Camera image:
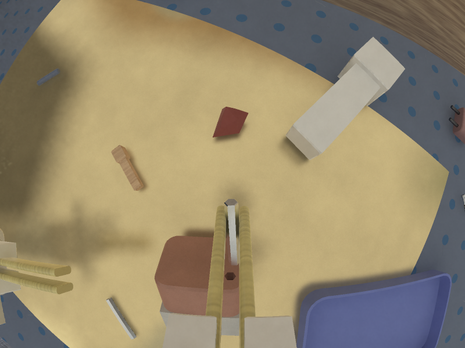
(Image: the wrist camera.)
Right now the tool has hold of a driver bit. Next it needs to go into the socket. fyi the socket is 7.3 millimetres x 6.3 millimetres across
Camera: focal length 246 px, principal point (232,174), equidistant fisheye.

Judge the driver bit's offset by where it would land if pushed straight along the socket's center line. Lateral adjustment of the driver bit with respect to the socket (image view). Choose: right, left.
Left
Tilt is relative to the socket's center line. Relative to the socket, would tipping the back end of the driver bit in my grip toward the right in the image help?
Yes
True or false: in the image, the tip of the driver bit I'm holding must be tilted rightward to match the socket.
False
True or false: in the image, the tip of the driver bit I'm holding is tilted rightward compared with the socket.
True
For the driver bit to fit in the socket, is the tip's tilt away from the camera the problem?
Yes
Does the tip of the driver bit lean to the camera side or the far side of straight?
It leans to the far side, by 2°.
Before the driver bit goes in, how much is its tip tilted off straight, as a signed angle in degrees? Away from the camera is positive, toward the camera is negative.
+2°
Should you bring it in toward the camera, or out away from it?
In toward the camera
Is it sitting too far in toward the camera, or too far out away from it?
Too far out away from it
